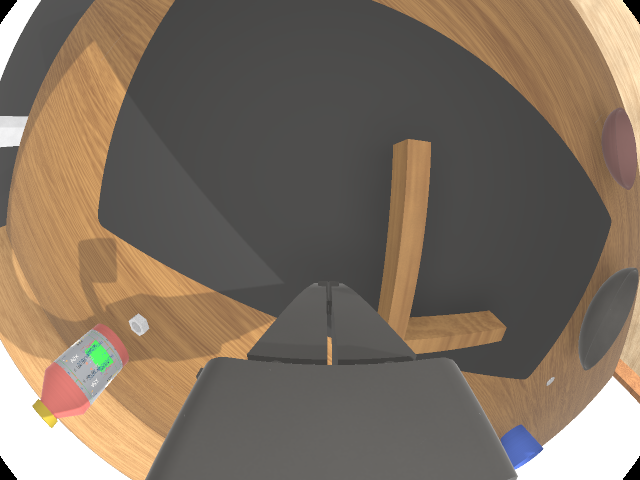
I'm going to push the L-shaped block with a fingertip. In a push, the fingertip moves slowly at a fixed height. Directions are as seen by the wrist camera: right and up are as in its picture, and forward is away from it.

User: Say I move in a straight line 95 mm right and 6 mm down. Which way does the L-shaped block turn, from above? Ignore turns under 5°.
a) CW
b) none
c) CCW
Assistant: b

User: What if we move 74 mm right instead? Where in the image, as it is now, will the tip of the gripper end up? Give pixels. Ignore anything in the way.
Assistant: (428, 284)

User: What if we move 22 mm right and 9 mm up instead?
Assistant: (360, 273)
